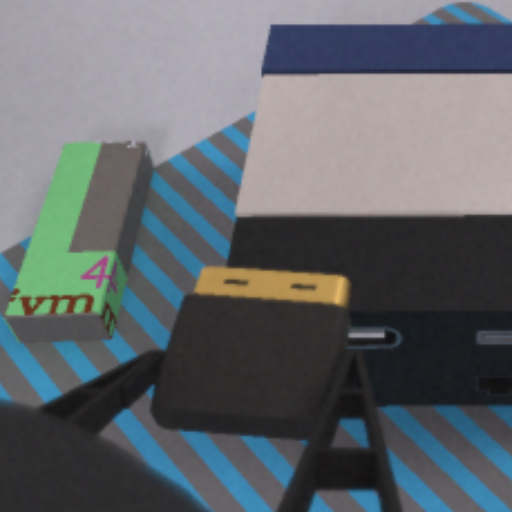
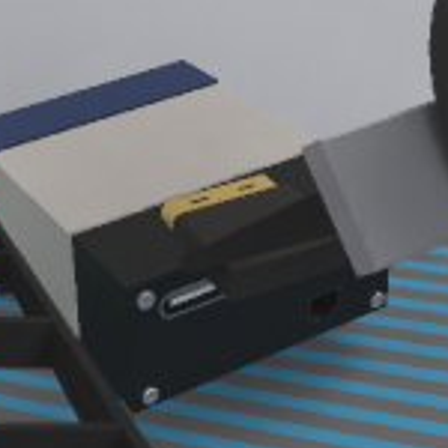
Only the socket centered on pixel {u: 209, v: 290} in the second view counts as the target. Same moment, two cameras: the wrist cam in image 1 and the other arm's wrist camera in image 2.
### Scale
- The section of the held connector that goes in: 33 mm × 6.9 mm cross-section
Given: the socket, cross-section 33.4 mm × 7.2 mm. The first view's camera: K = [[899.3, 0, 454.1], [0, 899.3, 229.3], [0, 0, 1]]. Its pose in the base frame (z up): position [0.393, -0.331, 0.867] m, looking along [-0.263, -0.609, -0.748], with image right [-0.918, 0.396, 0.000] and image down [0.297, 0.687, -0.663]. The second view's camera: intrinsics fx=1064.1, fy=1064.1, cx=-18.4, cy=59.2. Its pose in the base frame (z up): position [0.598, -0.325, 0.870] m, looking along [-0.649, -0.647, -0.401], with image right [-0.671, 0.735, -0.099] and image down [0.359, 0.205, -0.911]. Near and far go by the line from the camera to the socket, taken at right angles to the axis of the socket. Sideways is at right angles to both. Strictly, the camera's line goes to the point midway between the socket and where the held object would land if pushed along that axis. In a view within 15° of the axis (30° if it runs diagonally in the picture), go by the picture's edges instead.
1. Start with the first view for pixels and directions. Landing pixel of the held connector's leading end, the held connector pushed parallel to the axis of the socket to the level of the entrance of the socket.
(283, 232)
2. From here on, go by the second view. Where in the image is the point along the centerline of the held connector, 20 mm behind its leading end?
(255, 236)
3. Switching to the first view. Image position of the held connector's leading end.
(276, 279)
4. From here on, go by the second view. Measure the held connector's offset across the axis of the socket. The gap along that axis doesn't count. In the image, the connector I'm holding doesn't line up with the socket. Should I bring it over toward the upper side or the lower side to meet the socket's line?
lower
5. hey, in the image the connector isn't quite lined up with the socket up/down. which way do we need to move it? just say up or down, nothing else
down
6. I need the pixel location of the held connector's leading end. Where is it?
(215, 197)
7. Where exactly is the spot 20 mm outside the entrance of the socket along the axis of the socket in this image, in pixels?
(251, 325)
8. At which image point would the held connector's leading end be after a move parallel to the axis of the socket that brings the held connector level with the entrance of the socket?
(186, 176)
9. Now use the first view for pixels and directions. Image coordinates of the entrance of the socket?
(333, 338)
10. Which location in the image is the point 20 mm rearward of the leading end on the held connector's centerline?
(255, 358)
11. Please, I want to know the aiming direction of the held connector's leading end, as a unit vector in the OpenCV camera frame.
[0.09, -0.78, 0.62]
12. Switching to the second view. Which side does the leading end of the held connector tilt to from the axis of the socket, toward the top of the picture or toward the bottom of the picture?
Up
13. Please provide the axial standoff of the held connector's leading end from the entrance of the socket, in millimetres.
13.5
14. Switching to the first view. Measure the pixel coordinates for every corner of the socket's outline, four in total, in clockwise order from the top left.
(268, 330), (396, 329), (397, 345), (272, 346)
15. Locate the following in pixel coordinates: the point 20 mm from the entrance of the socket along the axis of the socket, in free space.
(327, 404)
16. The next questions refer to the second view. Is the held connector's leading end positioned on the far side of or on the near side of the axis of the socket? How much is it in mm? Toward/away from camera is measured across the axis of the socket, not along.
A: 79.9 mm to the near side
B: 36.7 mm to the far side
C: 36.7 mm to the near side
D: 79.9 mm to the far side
C
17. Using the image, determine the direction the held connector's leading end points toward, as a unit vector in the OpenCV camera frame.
[-0.33, -0.39, 0.86]
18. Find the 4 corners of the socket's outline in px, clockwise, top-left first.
(162, 298), (254, 262), (254, 282), (163, 318)
